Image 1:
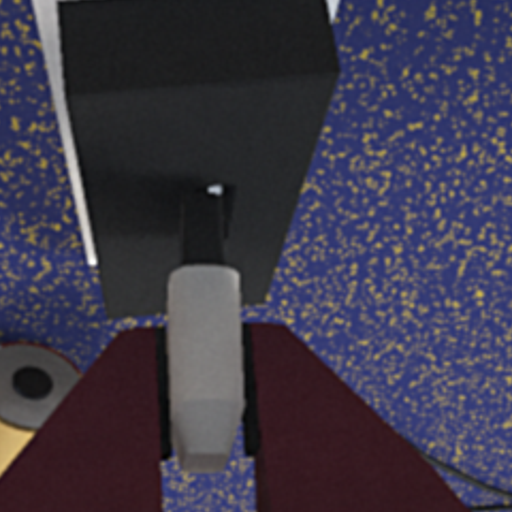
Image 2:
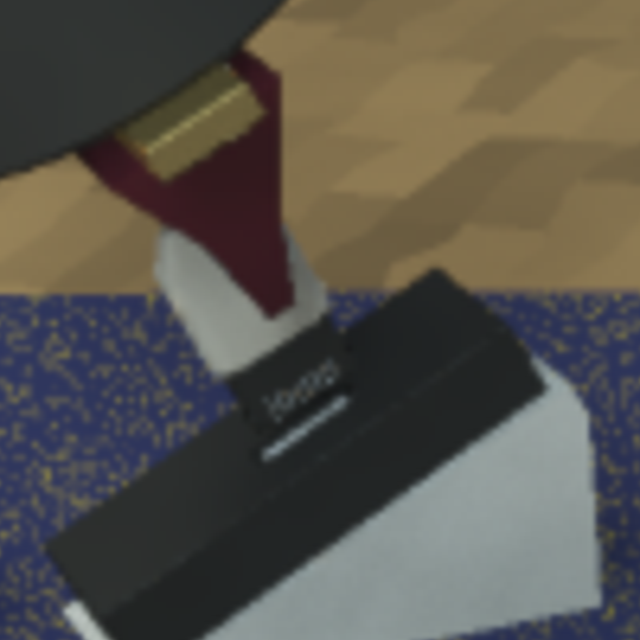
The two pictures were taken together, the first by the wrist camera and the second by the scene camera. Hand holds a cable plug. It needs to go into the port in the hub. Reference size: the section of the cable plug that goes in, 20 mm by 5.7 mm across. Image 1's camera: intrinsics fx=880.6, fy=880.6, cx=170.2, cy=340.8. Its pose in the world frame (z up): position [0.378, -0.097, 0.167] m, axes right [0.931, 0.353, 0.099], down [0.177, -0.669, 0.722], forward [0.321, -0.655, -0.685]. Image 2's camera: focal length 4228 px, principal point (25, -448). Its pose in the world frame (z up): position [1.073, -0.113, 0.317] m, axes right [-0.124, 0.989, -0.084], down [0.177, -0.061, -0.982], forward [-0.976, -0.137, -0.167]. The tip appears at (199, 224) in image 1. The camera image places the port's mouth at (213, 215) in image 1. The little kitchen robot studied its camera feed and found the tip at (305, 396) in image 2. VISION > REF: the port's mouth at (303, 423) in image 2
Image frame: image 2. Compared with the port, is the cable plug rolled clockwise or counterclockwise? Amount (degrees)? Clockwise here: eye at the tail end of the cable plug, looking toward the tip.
1.2° clockwise
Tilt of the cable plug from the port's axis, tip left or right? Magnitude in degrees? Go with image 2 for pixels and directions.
1.7° left
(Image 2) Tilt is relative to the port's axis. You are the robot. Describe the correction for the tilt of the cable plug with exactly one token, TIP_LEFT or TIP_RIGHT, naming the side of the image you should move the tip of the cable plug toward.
TIP_RIGHT
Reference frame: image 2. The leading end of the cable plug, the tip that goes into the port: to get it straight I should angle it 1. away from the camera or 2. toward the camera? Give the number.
1
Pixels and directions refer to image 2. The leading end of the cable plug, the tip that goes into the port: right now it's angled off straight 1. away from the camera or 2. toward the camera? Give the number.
2
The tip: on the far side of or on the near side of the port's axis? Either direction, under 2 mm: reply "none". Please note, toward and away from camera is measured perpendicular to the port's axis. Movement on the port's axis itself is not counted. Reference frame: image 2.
Far side
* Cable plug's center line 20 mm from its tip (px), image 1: (202, 350)
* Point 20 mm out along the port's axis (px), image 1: (229, 338)
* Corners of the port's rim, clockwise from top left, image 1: (196, 187), (237, 183), (227, 240), (191, 243)
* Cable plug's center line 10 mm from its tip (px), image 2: (275, 345)
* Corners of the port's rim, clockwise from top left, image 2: (246, 453), (348, 381), (360, 393), (258, 465)
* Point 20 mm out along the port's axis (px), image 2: (243, 327)
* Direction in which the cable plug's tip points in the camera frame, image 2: [0.49, 0.86, 0.16]
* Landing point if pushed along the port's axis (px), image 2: (312, 408)
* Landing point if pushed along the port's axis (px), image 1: (197, 209)
